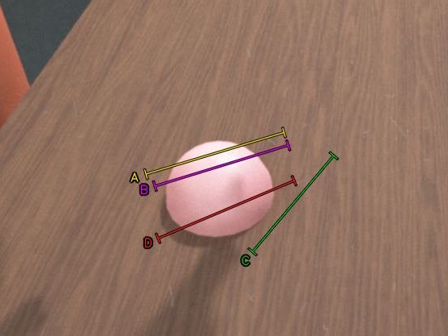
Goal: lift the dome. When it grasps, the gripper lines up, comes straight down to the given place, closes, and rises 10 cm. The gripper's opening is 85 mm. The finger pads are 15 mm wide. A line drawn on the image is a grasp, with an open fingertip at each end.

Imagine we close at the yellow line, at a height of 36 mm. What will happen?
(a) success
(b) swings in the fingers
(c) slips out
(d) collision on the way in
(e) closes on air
e
